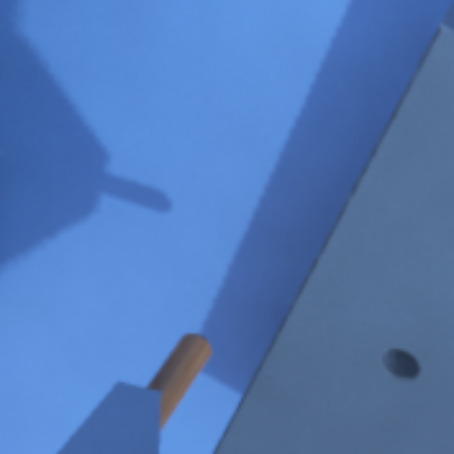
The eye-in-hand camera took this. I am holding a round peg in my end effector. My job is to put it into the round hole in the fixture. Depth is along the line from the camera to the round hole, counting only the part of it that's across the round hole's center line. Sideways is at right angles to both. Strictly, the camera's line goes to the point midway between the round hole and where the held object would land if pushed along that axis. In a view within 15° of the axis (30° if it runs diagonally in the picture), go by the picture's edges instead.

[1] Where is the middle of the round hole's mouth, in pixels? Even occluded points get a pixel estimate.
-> (399, 365)
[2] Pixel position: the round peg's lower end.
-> (198, 342)
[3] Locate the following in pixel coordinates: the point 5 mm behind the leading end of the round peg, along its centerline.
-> (180, 368)
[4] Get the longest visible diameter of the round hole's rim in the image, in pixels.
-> 39 px
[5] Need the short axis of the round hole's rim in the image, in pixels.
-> 26 px
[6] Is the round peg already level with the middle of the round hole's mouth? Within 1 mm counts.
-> No
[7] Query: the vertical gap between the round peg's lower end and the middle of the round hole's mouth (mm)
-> 6.7 mm
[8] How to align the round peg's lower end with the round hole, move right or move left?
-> Right
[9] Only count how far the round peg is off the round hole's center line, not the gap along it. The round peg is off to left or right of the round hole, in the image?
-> Left
